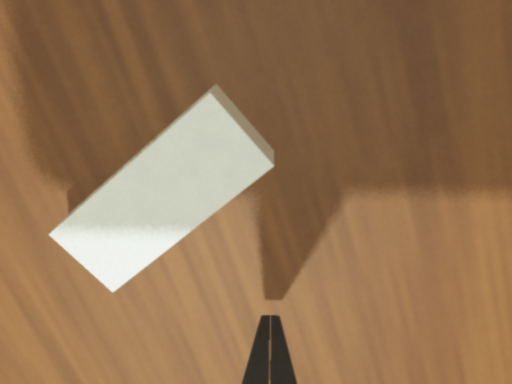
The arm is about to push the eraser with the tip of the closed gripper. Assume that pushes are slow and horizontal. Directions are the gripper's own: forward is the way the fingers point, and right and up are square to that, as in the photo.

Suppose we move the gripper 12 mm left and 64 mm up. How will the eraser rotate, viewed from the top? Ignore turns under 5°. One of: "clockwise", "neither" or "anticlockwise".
anticlockwise
